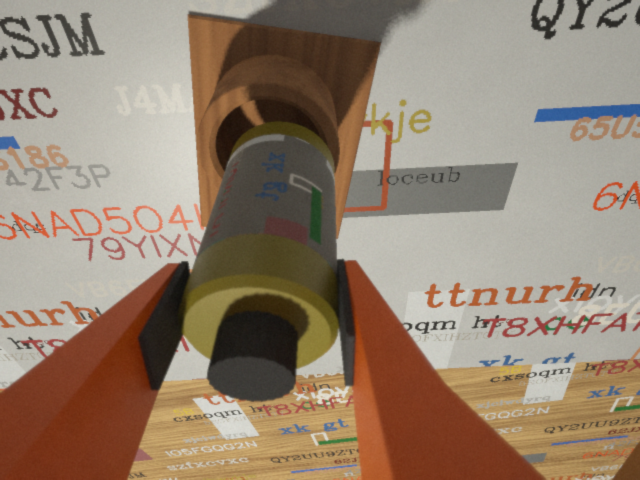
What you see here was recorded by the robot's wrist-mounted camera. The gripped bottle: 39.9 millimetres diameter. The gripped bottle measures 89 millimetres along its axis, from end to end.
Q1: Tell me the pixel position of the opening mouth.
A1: [269, 154]
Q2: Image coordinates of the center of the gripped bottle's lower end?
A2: [282, 167]
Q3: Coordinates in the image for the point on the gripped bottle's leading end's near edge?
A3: [288, 125]
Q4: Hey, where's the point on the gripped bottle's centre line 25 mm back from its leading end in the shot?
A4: [277, 206]
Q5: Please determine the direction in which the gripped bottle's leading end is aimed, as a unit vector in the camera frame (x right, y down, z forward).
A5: [0.01, -0.67, 0.74]
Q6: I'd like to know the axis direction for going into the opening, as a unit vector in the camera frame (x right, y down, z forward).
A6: [-0.02, -0.65, 0.76]
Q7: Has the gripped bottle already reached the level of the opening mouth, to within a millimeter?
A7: Yes
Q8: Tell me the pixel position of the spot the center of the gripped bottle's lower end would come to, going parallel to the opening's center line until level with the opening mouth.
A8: [282, 166]
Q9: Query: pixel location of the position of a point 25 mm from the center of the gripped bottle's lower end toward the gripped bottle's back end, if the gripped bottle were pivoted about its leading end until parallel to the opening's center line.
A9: [279, 205]
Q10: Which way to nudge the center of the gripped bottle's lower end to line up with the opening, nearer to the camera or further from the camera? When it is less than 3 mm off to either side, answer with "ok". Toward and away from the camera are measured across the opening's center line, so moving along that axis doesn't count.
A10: Nearer
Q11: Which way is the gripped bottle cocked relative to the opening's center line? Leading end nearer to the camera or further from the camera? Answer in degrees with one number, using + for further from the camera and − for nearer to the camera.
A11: -1.7
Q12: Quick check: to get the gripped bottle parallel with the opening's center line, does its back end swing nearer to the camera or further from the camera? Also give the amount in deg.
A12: Nearer, 1.7°
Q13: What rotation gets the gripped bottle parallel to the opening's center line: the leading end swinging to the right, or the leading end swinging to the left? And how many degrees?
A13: Left, 1.8°
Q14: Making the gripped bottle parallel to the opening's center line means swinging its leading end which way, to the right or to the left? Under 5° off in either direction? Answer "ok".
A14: ok
